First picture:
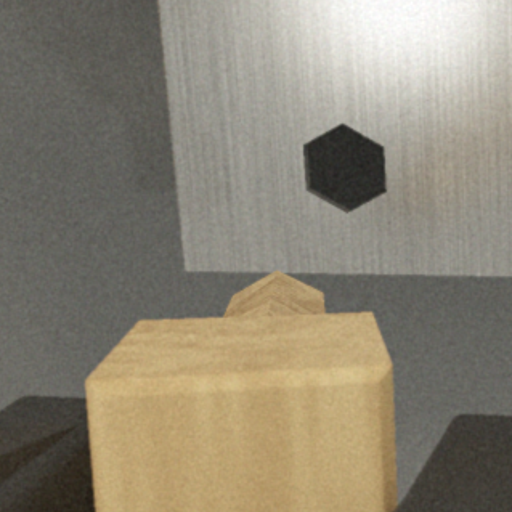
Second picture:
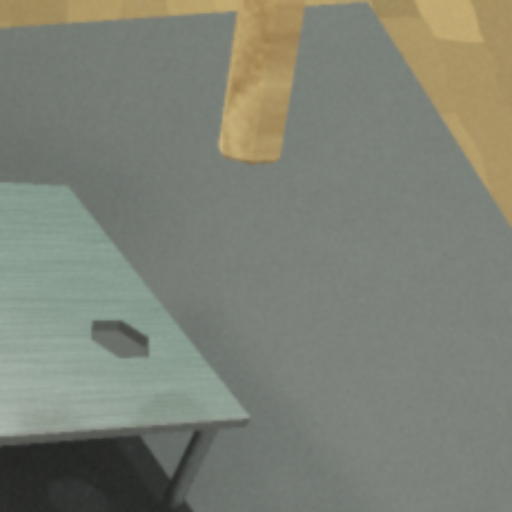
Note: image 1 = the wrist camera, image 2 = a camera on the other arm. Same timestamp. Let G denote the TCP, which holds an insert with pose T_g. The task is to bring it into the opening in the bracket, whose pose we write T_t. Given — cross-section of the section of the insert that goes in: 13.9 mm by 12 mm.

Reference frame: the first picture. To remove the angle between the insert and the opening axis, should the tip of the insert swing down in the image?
No
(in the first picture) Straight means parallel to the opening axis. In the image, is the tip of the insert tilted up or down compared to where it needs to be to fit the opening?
down
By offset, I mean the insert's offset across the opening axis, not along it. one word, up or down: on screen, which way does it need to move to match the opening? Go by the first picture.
up
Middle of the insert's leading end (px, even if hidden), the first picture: [279, 317]
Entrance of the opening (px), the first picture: [345, 168]
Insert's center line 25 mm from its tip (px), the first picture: [275, 345]
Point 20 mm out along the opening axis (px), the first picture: [316, 187]
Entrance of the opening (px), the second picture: [120, 338]
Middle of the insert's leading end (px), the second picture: [248, 156]
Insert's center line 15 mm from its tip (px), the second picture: [259, 79]
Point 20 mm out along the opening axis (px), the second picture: [150, 262]
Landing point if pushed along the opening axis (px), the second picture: [171, 336]
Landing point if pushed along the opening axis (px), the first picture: [351, 249]
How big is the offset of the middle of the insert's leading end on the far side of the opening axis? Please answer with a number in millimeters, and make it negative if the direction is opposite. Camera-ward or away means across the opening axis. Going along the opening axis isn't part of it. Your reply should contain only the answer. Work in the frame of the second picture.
+10
